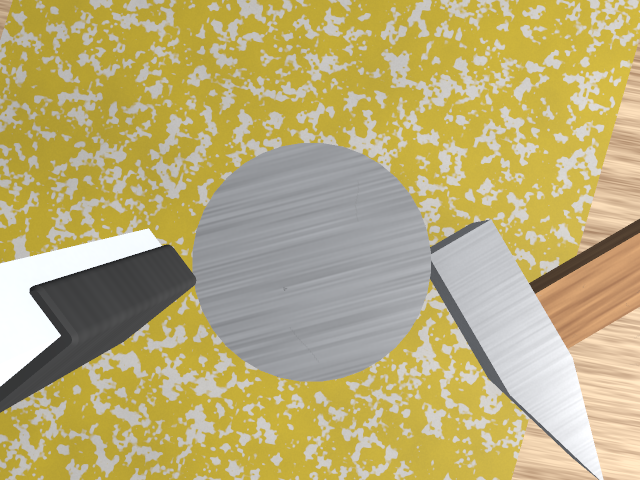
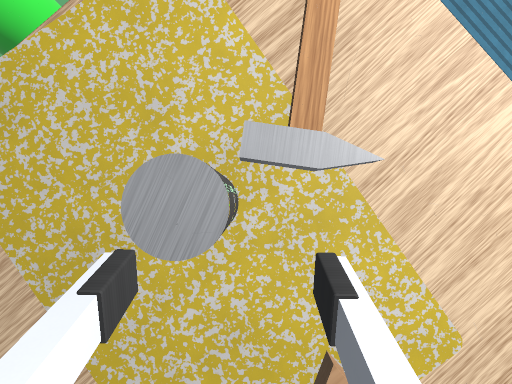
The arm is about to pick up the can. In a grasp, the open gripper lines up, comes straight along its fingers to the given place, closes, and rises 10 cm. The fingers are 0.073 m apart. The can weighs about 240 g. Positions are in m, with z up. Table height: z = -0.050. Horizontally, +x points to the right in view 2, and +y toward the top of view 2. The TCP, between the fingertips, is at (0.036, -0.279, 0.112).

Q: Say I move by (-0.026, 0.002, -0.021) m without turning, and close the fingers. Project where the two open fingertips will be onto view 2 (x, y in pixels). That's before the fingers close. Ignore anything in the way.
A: (95, 258) and (250, 260)

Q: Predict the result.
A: The fingers miss it, and close on air.
